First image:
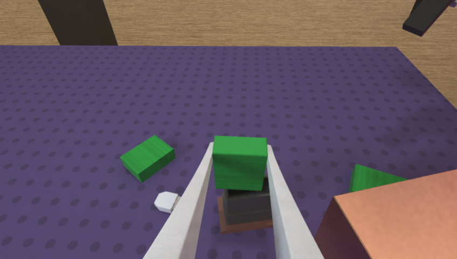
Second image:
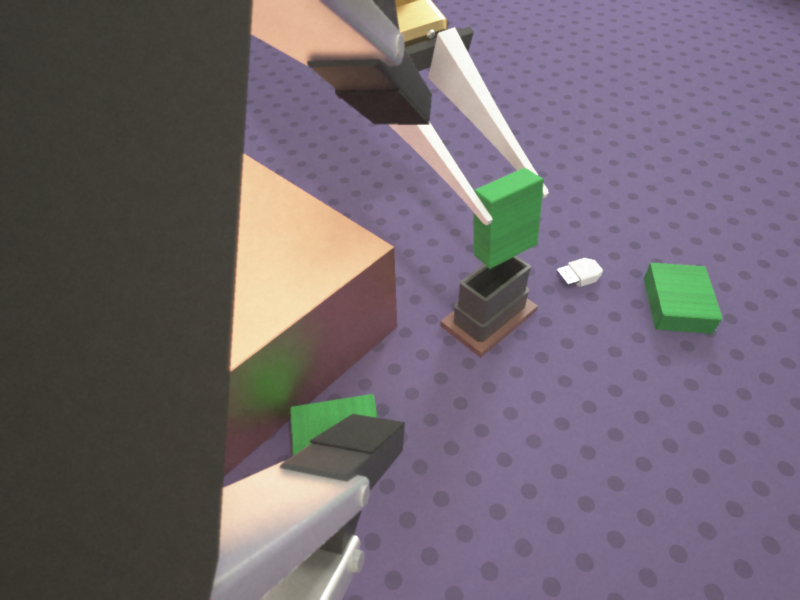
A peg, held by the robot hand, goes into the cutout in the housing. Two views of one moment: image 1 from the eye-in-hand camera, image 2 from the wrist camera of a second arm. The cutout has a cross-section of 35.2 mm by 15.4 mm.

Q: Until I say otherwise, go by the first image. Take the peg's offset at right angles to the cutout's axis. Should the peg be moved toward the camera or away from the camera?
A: away from the camera
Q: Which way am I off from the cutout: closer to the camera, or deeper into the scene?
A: Closer to the camera.
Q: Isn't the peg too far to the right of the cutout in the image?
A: No
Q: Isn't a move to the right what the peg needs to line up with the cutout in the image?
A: Yes
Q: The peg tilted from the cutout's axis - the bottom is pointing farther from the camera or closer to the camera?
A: farther
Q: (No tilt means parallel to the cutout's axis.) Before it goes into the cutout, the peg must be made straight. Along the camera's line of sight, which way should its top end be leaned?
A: Away from the camera
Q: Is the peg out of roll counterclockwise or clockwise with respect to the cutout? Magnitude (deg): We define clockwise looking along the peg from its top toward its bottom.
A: 11° clockwise
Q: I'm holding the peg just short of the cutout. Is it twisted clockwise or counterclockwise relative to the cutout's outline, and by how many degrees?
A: Clockwise, 11 degrees.
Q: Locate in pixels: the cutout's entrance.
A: (249, 186)
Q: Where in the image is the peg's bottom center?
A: (238, 181)
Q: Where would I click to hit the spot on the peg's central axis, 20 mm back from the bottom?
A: (239, 167)
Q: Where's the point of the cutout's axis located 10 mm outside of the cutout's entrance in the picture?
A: (249, 179)
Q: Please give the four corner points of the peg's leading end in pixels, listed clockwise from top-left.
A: (218, 172), (260, 174), (260, 190), (216, 188)
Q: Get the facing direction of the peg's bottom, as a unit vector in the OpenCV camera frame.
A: [0.01, 0.66, 0.75]
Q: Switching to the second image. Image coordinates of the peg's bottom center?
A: (505, 250)
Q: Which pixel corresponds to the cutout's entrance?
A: (495, 274)
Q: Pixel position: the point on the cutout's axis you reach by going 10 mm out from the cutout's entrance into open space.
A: (497, 262)
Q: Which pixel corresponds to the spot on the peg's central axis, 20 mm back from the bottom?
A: (507, 223)
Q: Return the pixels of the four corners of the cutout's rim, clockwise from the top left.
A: (465, 282), (505, 253), (525, 266), (485, 296)
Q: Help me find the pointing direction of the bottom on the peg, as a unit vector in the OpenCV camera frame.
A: [0.09, 0.71, 0.70]
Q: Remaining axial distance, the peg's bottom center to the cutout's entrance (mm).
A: 11.7 mm
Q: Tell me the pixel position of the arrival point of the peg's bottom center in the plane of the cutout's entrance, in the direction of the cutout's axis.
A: (503, 264)
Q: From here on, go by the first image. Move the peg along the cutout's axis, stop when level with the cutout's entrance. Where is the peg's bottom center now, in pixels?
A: (238, 189)
